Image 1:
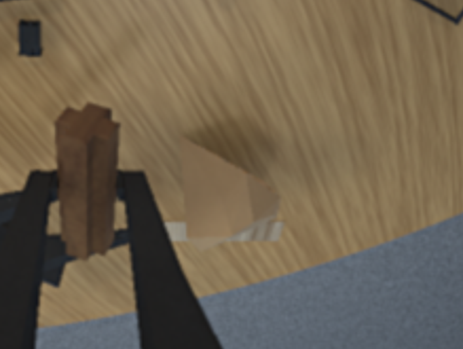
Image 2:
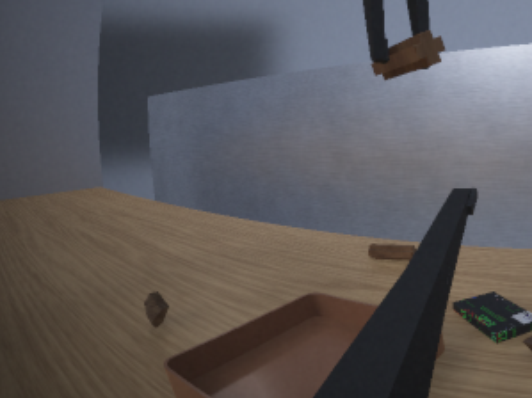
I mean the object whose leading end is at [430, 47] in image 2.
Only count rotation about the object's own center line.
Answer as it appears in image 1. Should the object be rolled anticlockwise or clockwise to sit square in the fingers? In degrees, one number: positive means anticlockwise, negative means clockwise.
26
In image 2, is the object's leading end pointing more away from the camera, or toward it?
Toward
